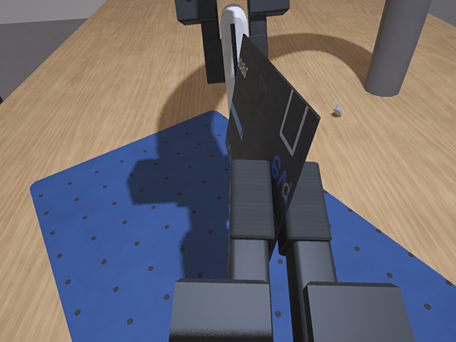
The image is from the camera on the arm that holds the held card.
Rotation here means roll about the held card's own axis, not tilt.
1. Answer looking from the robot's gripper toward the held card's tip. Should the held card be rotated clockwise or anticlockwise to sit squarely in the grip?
Anticlockwise
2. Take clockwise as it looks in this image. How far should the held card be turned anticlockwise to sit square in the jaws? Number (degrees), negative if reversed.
+7
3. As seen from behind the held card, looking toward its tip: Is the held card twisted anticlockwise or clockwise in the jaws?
Clockwise
